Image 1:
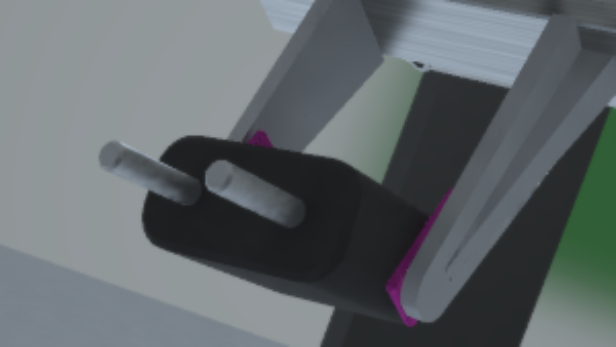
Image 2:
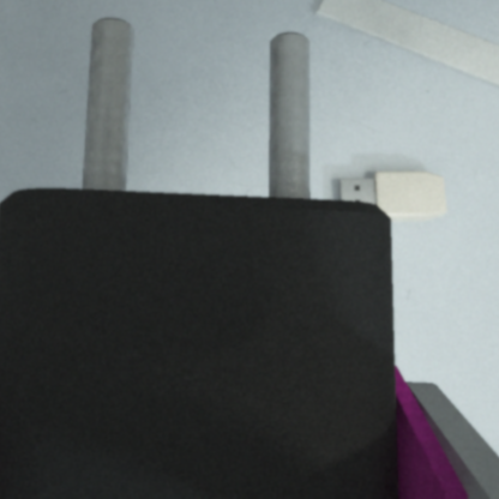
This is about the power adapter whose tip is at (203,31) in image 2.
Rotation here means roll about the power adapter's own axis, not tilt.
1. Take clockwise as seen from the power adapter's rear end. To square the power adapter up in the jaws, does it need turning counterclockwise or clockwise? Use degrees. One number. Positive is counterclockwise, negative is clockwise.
+6

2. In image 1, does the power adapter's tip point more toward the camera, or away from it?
toward
